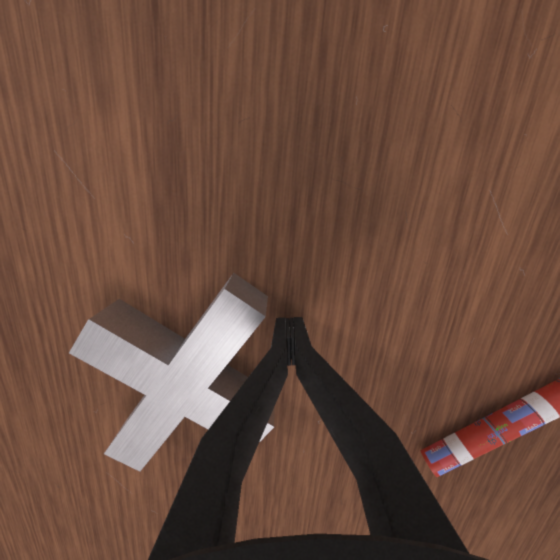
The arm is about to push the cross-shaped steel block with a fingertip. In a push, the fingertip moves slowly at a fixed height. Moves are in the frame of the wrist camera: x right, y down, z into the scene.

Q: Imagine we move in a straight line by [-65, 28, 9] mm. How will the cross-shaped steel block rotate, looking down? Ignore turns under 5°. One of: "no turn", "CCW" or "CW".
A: no turn

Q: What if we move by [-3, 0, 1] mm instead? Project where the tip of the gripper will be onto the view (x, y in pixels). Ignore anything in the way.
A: [284, 329]

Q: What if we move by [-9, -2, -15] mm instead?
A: [271, 332]
